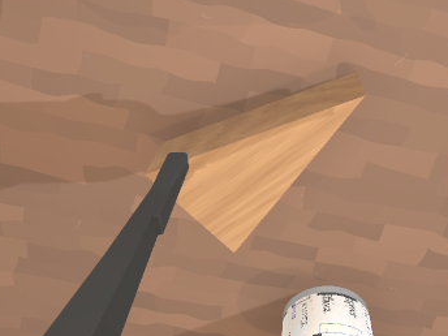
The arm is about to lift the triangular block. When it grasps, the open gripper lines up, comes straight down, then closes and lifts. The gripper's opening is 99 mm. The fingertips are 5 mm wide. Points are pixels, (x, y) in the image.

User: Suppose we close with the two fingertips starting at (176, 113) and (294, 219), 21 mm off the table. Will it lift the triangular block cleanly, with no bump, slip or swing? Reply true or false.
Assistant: true
